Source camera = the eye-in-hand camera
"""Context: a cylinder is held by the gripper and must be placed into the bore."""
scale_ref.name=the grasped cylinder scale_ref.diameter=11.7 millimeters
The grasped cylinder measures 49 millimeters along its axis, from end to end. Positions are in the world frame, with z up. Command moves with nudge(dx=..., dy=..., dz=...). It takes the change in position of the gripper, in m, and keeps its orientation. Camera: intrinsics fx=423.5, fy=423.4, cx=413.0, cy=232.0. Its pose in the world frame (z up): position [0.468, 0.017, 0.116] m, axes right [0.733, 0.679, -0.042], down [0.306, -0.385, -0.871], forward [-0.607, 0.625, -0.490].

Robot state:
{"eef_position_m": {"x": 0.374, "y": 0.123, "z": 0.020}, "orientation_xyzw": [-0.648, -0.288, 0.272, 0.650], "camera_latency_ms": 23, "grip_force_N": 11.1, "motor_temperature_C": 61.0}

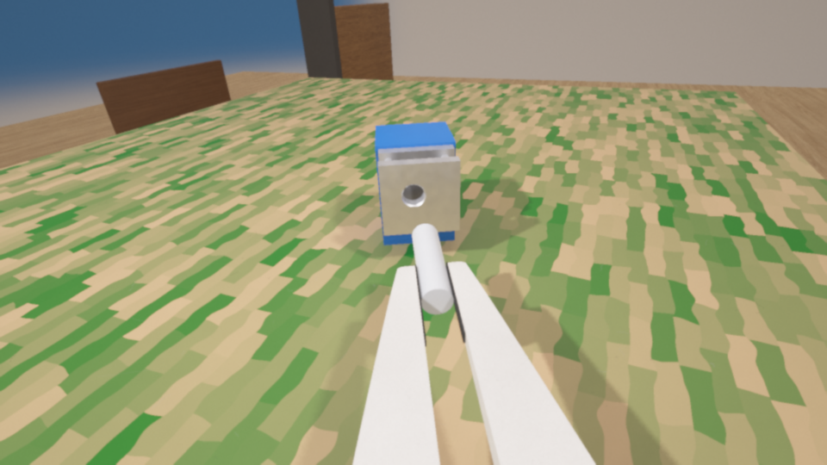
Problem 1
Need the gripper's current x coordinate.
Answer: 0.374 m
